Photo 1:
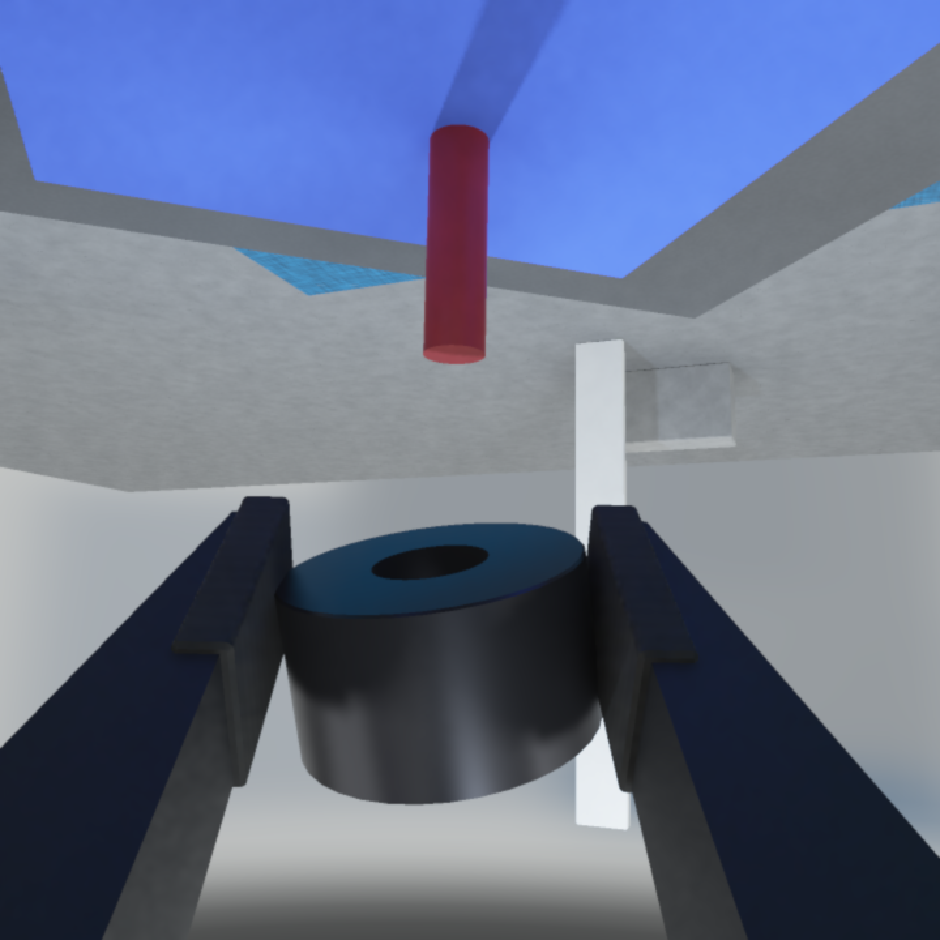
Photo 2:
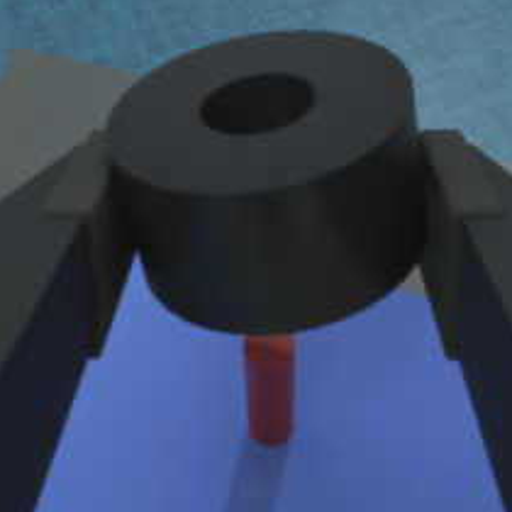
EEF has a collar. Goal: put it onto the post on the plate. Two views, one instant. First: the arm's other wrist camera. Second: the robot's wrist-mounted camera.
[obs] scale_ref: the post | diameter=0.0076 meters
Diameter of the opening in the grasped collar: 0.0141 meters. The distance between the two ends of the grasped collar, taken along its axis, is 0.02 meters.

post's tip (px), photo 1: [454, 354]
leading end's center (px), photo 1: [430, 561]
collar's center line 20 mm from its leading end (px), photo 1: [451, 718]
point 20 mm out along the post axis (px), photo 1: [450, 518]
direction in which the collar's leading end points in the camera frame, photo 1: [-0.12, -0.98, -0.16]
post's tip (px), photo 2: [268, 343]
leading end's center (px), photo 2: [283, 237]
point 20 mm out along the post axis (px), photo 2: [266, 270]
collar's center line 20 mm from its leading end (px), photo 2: [257, 104]
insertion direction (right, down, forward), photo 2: [0.02, 0.63, 0.78]
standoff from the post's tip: 24.9 mm
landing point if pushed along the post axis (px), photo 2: [284, 332]
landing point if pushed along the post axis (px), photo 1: [435, 358]

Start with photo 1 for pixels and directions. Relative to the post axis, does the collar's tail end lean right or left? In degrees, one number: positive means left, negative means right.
-9

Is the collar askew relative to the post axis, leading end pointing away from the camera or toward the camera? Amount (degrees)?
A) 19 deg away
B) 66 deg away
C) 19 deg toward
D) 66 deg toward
C

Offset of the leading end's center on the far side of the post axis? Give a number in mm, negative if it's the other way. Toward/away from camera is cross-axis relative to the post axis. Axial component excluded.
1.8

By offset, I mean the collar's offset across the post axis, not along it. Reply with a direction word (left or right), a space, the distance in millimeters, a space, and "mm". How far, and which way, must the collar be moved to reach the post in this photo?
right 2.3 mm

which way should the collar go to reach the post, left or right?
right

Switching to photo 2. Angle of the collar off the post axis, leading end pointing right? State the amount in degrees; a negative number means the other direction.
8

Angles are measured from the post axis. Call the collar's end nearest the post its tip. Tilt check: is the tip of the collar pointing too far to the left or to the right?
right

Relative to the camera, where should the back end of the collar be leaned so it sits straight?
Toward the camera
